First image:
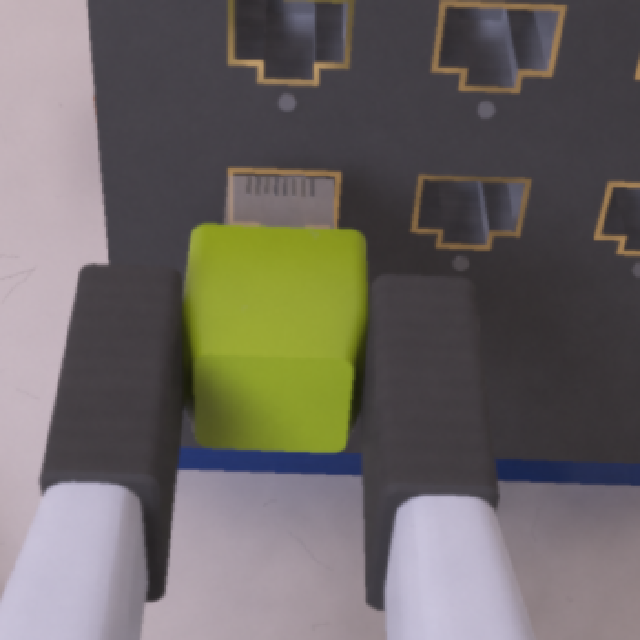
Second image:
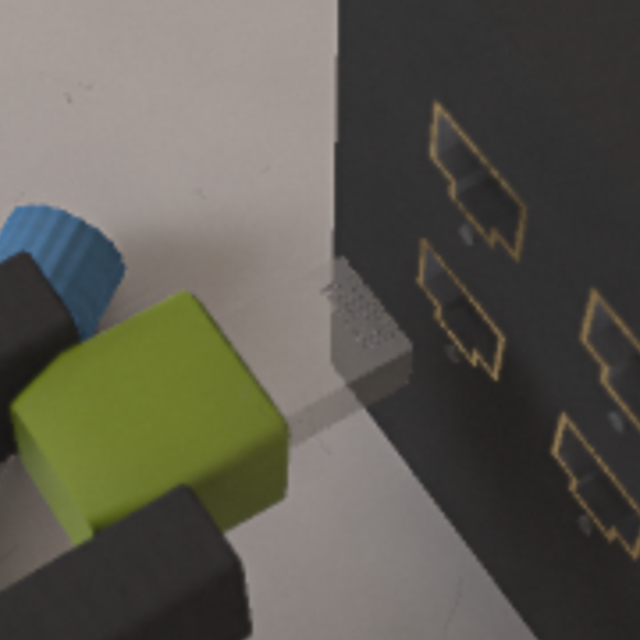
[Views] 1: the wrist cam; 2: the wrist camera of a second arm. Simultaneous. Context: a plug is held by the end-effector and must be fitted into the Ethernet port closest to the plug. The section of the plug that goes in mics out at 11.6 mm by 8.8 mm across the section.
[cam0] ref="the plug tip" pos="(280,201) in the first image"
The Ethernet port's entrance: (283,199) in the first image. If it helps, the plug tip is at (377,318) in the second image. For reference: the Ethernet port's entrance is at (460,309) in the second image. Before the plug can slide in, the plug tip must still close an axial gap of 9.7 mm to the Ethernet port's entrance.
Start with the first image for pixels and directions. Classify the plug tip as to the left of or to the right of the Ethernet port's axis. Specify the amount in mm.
left, 0.4 mm
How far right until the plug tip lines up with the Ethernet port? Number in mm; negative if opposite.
+0.4
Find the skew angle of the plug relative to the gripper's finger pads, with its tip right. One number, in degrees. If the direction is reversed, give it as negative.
0
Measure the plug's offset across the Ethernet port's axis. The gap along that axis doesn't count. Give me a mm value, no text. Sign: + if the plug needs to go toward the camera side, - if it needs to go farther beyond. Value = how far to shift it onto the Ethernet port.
-6.7
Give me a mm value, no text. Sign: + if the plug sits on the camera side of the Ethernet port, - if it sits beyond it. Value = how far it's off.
6.7
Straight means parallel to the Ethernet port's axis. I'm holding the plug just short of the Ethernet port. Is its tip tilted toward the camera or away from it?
Away from the camera.
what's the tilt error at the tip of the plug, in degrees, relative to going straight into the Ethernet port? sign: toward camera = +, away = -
-3°
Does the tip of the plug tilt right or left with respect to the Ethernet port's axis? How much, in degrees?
0°
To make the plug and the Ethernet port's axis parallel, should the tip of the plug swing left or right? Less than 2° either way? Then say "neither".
neither
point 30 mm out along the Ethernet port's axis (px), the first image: (278,368)
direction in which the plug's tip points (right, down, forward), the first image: [0.02, -0.69, 0.72]
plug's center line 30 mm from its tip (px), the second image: (95,471)
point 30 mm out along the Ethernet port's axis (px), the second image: (195,461)
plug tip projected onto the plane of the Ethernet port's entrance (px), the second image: (462,270)
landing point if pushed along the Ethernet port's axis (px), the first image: (281,152)
